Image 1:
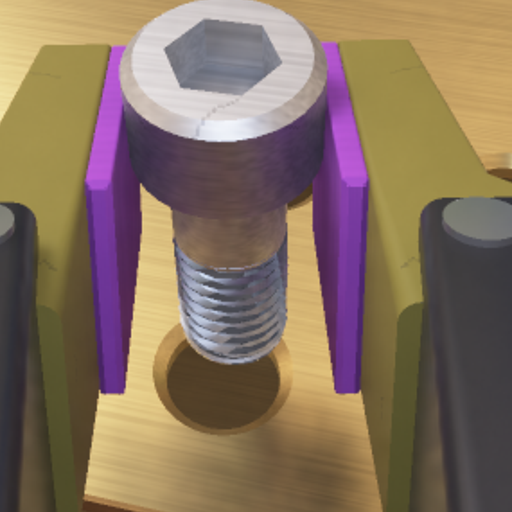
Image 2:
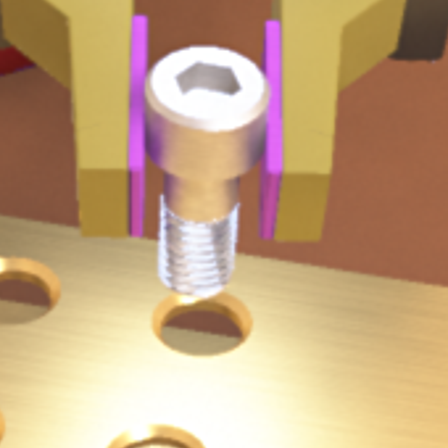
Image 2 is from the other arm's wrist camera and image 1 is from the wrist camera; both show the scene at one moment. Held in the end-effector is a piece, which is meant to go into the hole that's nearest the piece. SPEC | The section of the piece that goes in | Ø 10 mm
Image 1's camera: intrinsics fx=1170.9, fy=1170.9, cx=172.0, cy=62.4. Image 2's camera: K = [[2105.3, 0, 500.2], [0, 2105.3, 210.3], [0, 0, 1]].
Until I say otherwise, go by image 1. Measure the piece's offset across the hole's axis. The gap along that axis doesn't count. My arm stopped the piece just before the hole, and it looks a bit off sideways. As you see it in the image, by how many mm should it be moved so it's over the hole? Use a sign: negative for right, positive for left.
+1.1 mm
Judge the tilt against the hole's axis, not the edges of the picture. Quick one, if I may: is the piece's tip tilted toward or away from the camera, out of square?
Toward
